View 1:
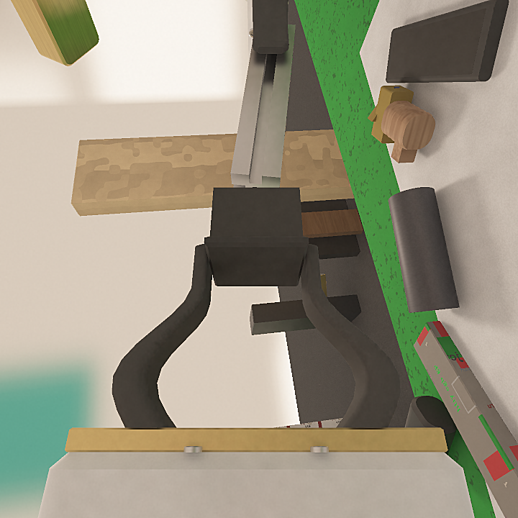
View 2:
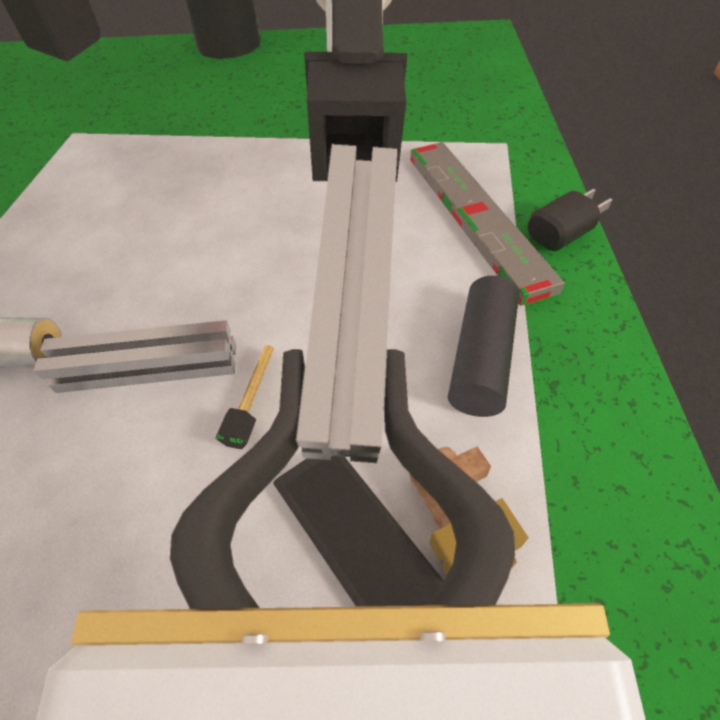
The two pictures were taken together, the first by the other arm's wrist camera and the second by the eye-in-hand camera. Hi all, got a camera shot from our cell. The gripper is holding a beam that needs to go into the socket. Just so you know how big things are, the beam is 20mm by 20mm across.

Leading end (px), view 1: (255, 189)
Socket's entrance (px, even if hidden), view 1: (256, 212)
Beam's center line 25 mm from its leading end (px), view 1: (261, 143)
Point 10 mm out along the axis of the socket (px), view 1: (256, 192)
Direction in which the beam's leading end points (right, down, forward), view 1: [-0.11, 0.91, -0.39]
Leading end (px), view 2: (363, 171)
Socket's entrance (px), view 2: (355, 144)
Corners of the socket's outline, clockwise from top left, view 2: (322, 115), (389, 115), (384, 170), (325, 170)
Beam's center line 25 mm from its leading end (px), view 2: (358, 233)
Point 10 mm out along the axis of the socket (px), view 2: (356, 164)
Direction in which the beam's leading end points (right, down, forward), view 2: [0.07, -0.92, 0.39]
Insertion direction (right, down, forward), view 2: [-0.01, -0.88, 0.48]
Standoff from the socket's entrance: 13.6 mm
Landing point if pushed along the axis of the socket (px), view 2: (362, 143)
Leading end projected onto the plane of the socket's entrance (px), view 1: (255, 216)
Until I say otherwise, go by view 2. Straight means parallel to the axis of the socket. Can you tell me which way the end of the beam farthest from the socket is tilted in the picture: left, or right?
Left
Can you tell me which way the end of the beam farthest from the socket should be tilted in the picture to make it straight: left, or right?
Right
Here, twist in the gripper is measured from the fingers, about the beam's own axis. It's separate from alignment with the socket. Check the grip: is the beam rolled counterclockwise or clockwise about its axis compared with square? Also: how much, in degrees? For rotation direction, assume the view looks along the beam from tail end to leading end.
0°
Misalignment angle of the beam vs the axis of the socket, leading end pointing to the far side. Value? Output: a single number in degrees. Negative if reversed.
-6
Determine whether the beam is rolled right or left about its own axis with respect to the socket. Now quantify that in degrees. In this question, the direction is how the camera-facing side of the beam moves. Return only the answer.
0°
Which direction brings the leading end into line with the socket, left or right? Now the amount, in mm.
2.4 mm left
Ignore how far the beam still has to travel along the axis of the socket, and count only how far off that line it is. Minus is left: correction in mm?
-2.4 mm
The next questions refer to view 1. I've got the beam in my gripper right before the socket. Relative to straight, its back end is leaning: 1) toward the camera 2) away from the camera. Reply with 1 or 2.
1
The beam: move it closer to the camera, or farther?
Closer
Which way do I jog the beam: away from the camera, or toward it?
toward
